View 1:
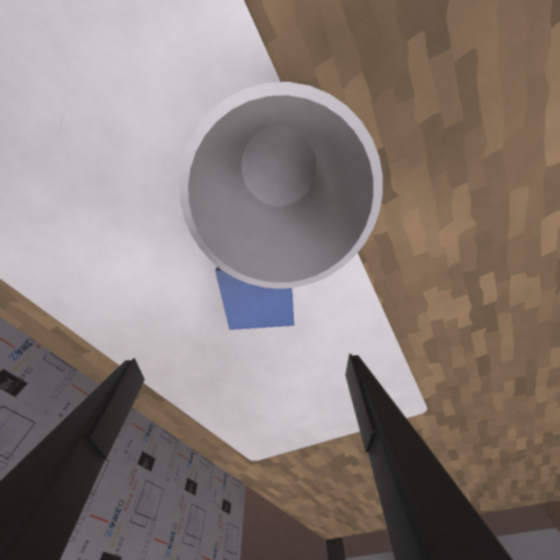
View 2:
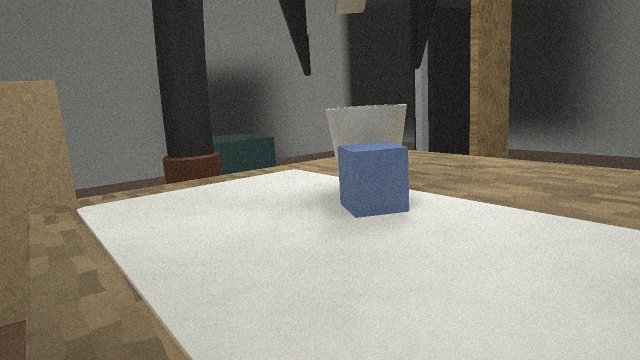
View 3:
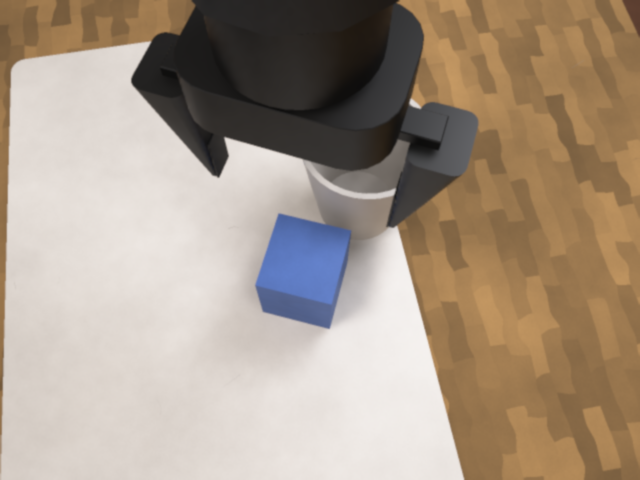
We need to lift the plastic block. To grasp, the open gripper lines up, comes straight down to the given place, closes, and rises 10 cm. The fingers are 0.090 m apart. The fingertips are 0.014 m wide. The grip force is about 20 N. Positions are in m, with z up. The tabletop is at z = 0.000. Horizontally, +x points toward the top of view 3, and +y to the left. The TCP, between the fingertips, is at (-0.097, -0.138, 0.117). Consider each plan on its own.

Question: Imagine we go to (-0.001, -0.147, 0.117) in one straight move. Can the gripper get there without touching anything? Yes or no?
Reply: Yes

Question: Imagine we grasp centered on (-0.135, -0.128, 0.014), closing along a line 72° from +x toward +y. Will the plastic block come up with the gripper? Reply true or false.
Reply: true

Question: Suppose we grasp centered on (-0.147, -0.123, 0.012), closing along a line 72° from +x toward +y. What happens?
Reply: The fingers miss it, and close on air.

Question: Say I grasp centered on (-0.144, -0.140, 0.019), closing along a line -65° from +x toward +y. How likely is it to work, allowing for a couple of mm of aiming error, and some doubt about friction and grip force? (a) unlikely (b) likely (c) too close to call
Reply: a

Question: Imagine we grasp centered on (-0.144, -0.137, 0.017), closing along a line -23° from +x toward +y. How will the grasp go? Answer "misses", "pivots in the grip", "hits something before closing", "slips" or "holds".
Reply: hits something before closing

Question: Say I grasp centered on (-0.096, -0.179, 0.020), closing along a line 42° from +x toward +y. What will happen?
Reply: A finger hits the cup on the way in.

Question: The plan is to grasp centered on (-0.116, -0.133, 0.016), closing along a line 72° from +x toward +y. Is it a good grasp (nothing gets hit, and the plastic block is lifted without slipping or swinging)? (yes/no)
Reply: yes

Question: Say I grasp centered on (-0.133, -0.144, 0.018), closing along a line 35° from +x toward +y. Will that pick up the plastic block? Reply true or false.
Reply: false

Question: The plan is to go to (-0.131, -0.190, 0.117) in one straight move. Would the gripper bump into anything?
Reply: No.

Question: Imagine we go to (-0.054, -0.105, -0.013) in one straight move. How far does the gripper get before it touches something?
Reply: About 0.058 m
